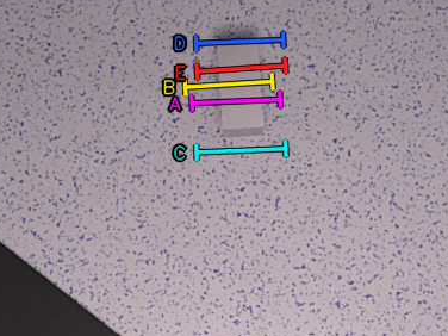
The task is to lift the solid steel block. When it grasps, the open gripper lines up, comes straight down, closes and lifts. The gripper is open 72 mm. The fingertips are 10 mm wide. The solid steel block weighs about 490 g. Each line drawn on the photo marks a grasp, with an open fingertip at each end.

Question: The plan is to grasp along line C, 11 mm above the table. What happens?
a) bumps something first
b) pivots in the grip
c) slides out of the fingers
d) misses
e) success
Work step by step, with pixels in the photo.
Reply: Open fingertips: [196, 152] and [285, 148]
Way in: clear.
Between the pads: nothing. They close 9 mm to the side of it.
Answer: d
